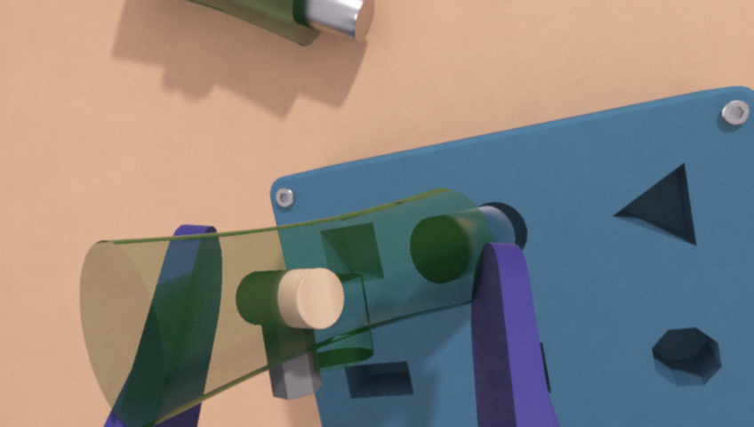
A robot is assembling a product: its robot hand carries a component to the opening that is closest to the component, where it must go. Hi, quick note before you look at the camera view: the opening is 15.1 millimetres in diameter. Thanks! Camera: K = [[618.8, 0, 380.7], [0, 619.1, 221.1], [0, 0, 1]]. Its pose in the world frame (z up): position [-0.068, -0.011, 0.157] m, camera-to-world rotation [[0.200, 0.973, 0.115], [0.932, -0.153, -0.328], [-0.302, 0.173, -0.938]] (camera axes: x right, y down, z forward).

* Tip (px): [490, 235]
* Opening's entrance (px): [494, 233]
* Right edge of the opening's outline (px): [527, 235]
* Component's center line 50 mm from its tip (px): [313, 283]
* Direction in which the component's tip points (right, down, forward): [0.69, -0.14, 0.71]

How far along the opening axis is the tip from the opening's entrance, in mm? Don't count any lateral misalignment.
Unclear when looking along the axis: roughly 4 to 20 mm. A side view would help.
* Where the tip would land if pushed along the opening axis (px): [497, 225]
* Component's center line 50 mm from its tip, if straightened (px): [442, 304]

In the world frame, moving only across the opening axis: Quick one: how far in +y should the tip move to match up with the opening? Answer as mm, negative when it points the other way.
-0.9

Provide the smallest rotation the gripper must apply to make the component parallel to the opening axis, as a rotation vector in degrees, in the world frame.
[-26, 5, 0]

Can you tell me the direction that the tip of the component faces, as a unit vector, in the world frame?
[0.09, 0.43, -0.90]

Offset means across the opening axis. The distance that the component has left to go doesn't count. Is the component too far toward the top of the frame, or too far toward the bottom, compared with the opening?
Too far toward the top

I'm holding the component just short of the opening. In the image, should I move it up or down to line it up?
down

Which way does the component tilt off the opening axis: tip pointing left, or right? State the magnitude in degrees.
Right, 26°

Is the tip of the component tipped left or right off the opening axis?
Right
